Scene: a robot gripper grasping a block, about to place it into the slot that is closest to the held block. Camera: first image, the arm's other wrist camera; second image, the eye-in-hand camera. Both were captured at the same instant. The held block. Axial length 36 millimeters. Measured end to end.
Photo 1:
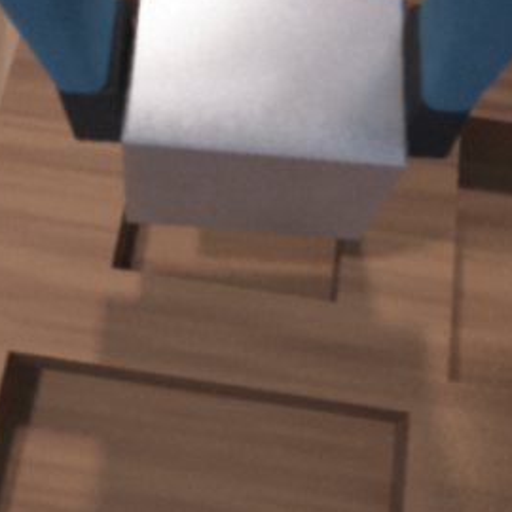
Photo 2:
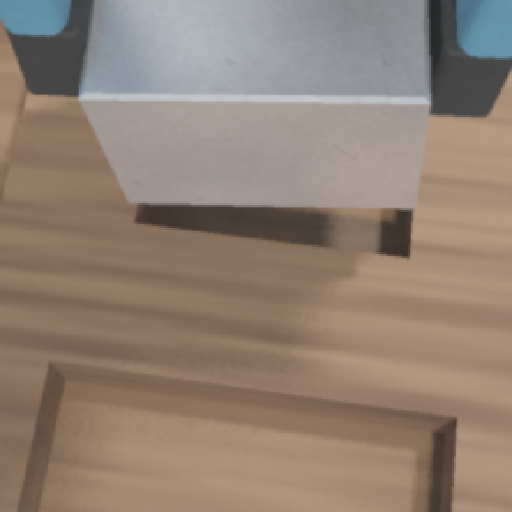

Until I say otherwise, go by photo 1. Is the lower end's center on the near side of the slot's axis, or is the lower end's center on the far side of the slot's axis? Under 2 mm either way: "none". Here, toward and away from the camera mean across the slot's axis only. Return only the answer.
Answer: far side
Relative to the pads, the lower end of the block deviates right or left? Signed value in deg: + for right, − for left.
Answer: -5
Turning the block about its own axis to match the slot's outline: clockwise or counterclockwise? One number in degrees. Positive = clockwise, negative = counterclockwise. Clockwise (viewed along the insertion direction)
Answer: 5
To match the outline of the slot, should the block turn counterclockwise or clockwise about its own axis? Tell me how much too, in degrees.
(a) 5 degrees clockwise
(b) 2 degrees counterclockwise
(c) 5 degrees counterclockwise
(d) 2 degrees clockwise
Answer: a
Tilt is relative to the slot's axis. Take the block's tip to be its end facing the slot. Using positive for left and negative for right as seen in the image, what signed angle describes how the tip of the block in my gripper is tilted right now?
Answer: 3°
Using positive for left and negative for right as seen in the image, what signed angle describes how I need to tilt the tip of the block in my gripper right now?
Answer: -3°
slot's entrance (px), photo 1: (236, 205)
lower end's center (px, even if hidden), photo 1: (246, 154)
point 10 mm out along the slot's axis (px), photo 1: (238, 187)
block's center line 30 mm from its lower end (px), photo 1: (265, 79)
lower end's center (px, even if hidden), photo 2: (275, 112)
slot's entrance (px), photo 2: (283, 145)
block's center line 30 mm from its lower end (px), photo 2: (261, 13)
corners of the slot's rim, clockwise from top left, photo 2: (168, 41), (424, 71), (409, 258), (133, 223)
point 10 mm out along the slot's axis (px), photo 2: (283, 120)
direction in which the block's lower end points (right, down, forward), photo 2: [0.08, 0.46, 0.88]
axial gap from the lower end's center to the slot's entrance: 19.6 mm
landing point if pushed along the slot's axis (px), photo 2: (276, 161)
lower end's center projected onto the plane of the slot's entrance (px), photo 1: (242, 192)
